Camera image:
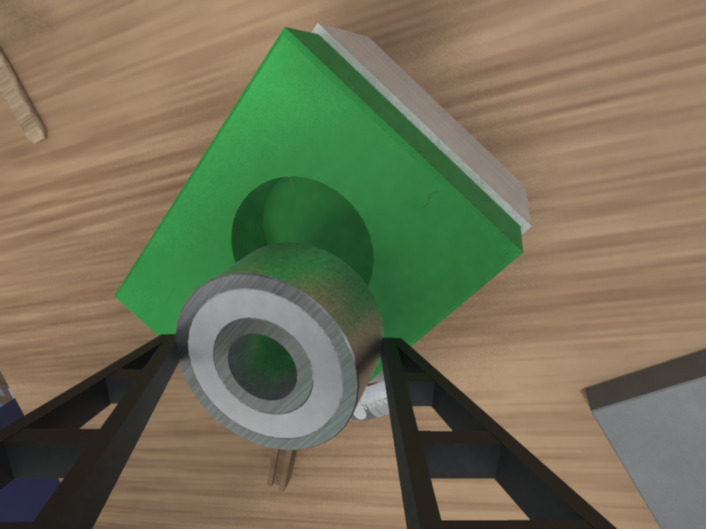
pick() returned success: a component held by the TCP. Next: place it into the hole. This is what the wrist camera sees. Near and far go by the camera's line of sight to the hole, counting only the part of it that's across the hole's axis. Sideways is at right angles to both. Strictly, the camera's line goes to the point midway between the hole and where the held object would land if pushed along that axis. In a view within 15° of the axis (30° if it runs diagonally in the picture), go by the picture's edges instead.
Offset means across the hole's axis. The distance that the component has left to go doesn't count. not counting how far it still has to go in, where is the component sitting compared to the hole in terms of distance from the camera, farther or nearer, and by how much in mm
farther, 3.0 mm
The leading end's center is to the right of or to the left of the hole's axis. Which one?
right
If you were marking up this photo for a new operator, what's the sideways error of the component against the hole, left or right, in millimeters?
Right, 13.4 mm
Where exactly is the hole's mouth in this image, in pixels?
[299, 252]
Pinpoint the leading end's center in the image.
[300, 324]
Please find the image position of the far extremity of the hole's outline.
[257, 297]
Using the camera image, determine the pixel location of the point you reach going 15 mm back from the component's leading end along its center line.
[273, 354]
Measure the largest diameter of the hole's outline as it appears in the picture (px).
154 px
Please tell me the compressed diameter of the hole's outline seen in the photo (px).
132 px
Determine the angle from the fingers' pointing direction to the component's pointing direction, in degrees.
20°
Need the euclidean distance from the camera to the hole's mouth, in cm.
13.5 cm
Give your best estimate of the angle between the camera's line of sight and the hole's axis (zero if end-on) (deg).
31°
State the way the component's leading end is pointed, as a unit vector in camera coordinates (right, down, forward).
[0.30, -0.35, 0.89]
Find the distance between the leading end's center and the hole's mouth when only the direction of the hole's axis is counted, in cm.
1.97 cm
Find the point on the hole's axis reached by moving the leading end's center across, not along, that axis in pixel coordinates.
[268, 279]
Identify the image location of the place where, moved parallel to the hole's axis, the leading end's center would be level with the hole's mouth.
[327, 292]
